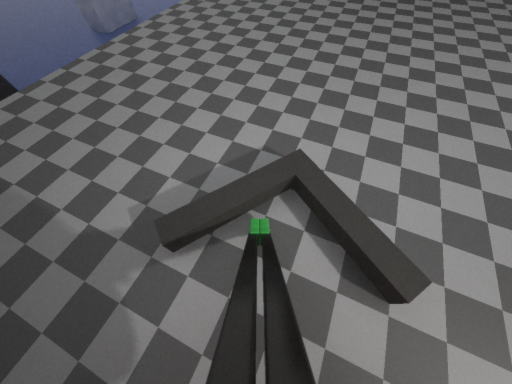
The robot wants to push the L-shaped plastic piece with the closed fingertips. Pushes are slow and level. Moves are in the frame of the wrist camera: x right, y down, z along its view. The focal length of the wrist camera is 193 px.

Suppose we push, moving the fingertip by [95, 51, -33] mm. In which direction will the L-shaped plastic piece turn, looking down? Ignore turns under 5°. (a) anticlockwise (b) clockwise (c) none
c

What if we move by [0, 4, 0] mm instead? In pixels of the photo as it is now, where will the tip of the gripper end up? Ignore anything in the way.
[259, 230]
